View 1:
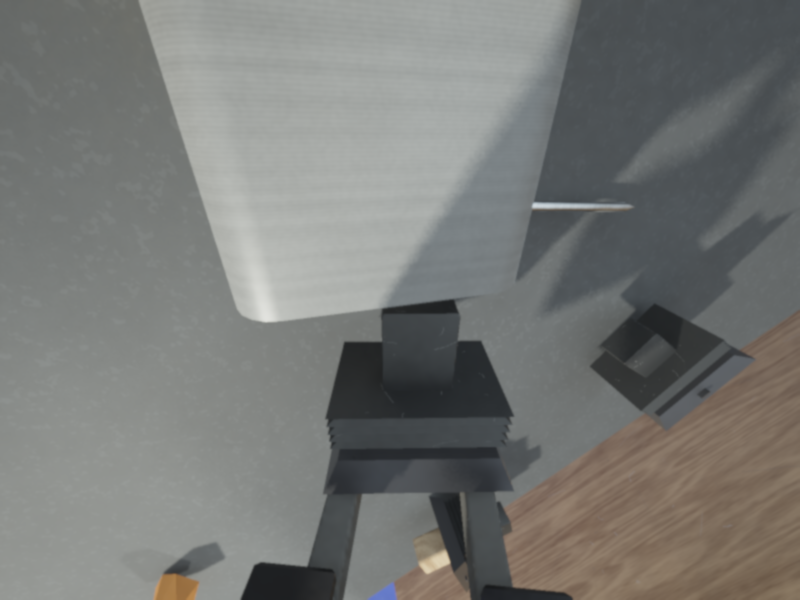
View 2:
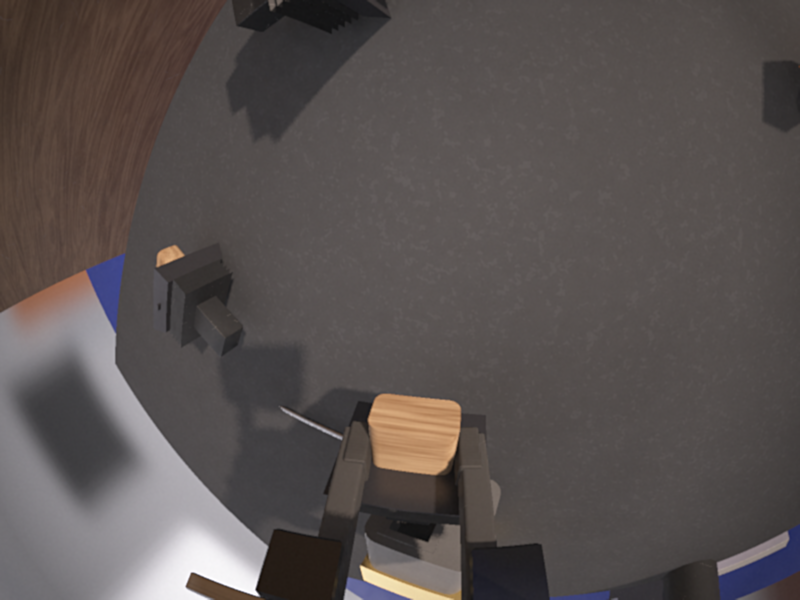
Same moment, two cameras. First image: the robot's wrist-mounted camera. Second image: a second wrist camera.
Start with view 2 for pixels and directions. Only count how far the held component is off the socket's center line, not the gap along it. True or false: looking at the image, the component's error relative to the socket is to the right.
False
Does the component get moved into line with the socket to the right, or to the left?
right
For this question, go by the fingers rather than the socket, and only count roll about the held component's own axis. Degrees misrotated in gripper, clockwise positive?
+5.4°
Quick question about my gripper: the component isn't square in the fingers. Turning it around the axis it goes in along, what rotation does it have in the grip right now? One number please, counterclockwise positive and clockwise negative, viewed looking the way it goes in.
-5.4°
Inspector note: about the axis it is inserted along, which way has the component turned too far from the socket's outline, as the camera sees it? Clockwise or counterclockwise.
counterclockwise
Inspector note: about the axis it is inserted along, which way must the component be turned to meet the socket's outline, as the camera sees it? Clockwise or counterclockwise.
clockwise
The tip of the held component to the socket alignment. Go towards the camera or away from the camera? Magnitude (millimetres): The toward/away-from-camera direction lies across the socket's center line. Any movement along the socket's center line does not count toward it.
towards, 2.9 mm
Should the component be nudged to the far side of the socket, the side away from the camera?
No
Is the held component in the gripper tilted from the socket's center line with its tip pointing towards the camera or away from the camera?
away
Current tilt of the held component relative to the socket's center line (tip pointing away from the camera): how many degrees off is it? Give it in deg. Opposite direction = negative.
2.6
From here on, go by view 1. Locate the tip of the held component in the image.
(419, 300)
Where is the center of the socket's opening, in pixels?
(409, 272)
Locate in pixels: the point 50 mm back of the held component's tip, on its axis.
(414, 424)
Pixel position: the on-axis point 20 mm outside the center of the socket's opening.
(407, 335)
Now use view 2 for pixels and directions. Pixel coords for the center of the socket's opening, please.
(414, 523)
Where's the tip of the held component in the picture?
(409, 509)
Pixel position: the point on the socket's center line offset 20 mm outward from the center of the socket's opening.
(416, 505)
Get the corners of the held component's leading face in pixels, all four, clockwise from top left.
(392, 494), (431, 499), (428, 524), (386, 519)
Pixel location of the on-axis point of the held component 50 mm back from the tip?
(413, 453)
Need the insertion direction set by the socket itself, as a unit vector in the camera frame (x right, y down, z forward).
[-0.02, 0.90, 0.43]
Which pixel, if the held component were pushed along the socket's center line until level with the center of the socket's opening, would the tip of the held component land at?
(408, 518)
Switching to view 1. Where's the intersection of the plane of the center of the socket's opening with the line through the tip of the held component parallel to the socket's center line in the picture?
(420, 267)
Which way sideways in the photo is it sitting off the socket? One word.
right
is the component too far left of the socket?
no
